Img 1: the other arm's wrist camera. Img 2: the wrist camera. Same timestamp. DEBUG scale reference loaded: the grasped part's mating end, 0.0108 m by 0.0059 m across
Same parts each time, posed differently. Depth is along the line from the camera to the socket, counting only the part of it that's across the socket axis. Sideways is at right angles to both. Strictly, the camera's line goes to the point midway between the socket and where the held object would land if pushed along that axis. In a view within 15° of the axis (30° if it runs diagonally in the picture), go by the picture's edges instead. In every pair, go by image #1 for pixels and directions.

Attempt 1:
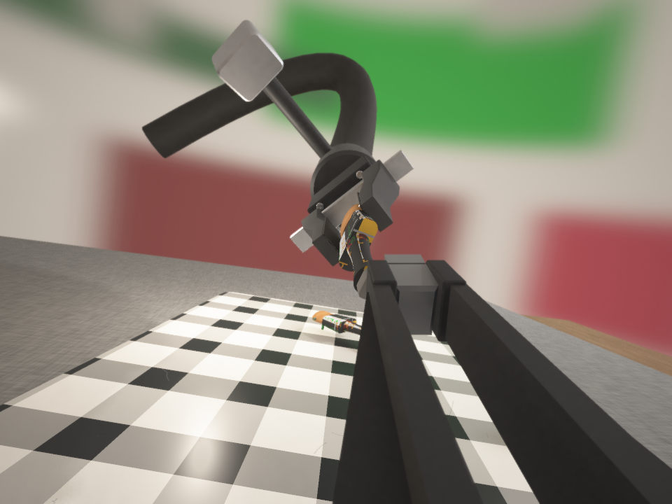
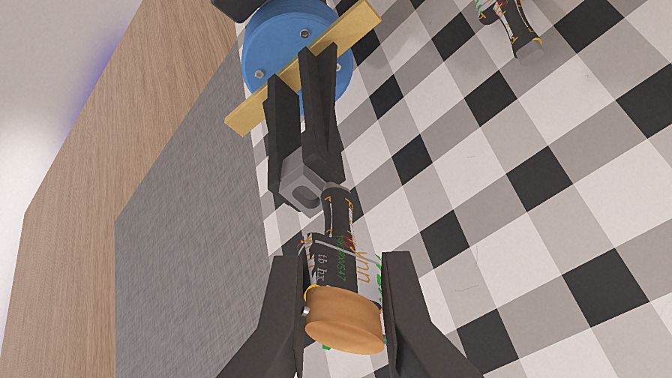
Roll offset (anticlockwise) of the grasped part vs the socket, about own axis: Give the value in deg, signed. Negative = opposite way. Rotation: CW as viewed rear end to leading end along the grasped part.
22

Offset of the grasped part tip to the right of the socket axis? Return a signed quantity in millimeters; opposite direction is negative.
-12

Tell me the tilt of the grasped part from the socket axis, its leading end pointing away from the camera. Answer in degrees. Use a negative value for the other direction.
3

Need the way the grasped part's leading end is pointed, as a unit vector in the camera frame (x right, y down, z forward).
[0.05, 0.43, -0.90]

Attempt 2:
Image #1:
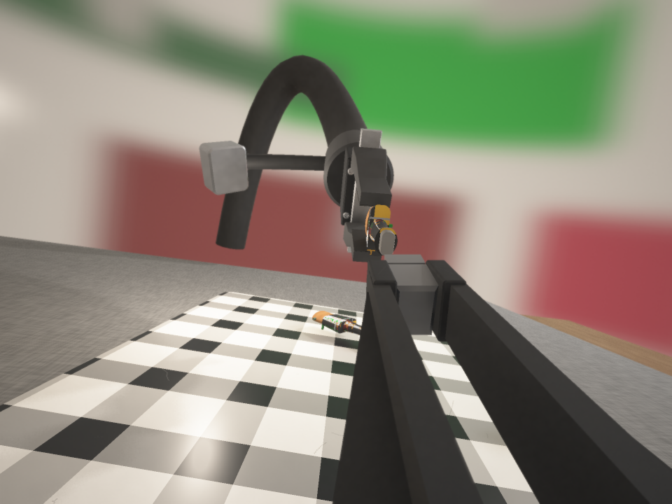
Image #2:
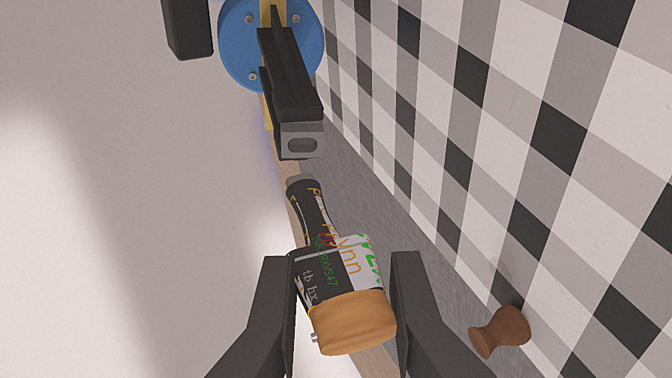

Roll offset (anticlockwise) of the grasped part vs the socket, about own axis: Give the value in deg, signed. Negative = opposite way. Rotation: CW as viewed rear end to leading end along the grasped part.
5

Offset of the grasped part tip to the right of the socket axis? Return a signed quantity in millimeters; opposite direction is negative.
0

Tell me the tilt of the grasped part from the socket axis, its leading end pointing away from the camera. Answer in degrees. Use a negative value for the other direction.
-10

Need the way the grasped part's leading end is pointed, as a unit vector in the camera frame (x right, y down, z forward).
[-0.02, 0.21, -0.98]
